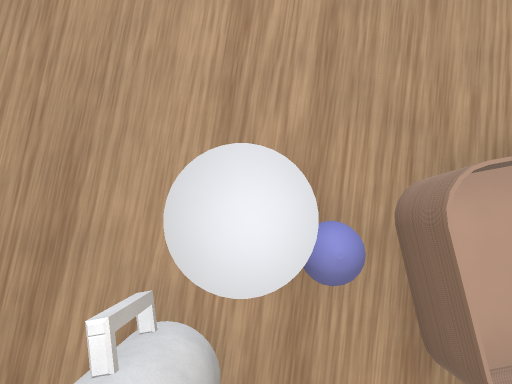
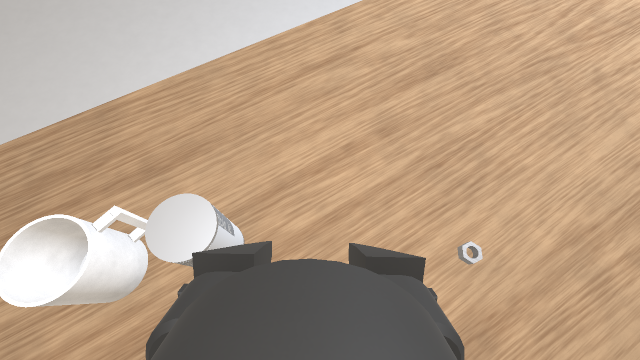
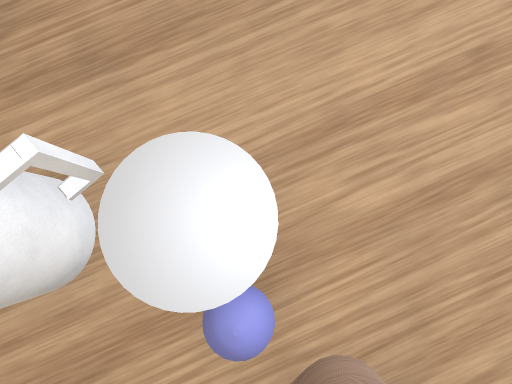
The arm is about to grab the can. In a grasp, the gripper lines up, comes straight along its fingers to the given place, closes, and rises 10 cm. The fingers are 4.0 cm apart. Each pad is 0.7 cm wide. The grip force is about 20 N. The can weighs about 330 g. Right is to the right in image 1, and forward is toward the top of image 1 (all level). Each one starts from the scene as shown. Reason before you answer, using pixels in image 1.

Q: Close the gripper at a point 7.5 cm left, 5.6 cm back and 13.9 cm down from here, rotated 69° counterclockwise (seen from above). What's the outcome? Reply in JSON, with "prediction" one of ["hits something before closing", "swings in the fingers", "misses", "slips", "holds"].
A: Open fingertips: [286, 154] and [325, 224]
Their height above the table: 10.0 cm
Way in: clear.
The fingers overlap it by 0.2 cm from their tips.
They meet a corner or a slope.
That's too steep for friction to hold.
Answer: {"prediction": "slips"}

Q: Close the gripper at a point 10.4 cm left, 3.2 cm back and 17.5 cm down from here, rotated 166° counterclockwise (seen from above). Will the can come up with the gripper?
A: Open fingertips: [222, 177] and [275, 141]
Their height above the table: 6.4 cm
Way in: a finger hits the can at [215, 173].
Answer: No.
